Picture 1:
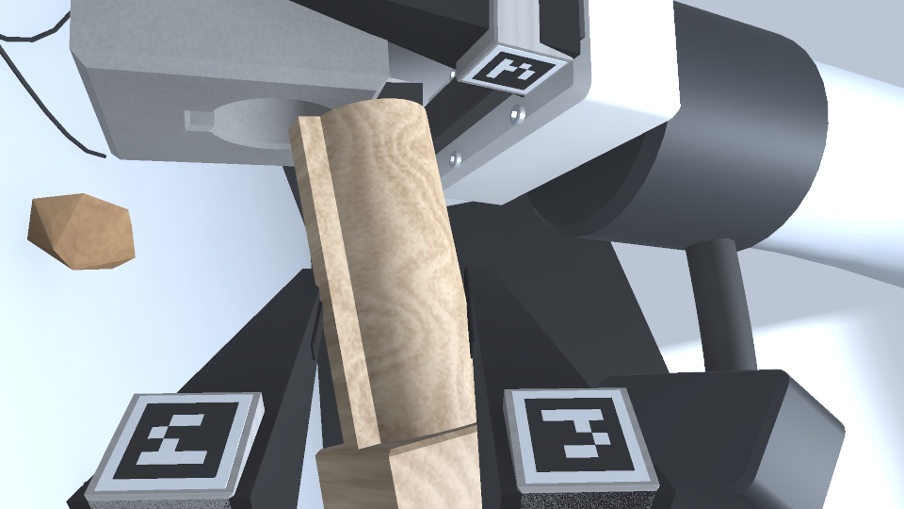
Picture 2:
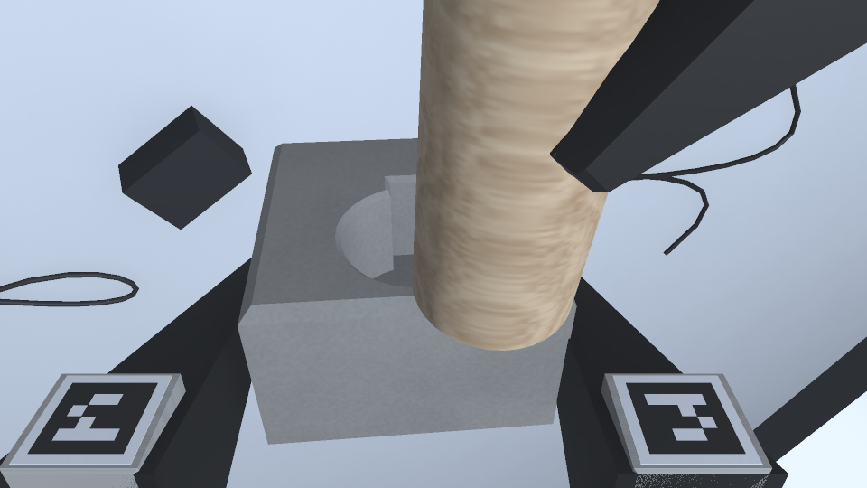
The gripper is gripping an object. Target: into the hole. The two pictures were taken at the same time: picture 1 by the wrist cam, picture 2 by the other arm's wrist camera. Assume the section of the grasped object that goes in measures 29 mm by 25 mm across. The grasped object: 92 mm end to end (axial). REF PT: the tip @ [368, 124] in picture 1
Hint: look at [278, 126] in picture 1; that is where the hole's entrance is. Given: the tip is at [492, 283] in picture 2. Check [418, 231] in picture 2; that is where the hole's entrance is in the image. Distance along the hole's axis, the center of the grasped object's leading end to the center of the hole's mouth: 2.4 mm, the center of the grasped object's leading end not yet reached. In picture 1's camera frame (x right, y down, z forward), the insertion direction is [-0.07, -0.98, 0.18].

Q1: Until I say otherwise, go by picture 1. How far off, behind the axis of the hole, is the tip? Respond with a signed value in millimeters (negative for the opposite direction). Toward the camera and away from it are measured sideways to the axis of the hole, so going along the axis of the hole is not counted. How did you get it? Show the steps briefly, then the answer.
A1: Picture 1: tip at [368, 124], hole at [278, 126]
Picture 2: tip at [492, 283], hole at [418, 231]
Let g be the gap along the axis, d the offset away from picture 1's camera, and s the offset to the right in picture 1
s ≈ 19.0 mm
In picture 1 it looks -0.8 mm out along the axis: 0.93 g + 0.36 d - 0.02 s = -0.8
In picture 2 it looks 11.4 mm across the axis (right is positive): -0.97 d + 0.24 s = 11.4
Solving: g = 2.3 mm, d = -7.1 mm
Answer: -7.1

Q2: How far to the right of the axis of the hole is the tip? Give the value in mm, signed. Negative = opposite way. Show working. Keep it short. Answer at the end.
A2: Tip at [368, 124], hole at [278, 126]
Gap along the axis ≈ 2.4 mm
Pushed straight in, it lands at [367, 113]
Its miss has a component of 90.1 px to the right
Scale that way ≈ 4.74 px/mm
Offset = 90.1 / 4.74 = 19.0 mm
Answer: 19.0

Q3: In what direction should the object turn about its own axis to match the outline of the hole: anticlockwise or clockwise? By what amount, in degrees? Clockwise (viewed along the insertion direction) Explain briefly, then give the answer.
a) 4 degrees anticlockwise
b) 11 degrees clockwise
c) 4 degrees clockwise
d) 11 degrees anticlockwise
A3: Across its tip, its midline runs from [302, 123] to [427, 125]
Matched to the hole, that would run from [299, 128] to [432, 119]
So it's rolled about 11° clockwise
Answer: d
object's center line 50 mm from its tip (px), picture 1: [414, 358]
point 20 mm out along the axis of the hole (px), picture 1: [280, 215]
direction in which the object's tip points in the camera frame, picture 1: [-0.21, -0.97, 0.16]
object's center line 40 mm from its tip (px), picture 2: [533, 48]
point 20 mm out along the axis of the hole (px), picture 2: [418, 131]
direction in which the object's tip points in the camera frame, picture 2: [-0.05, 0.70, 0.71]
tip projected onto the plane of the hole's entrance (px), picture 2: [491, 295]
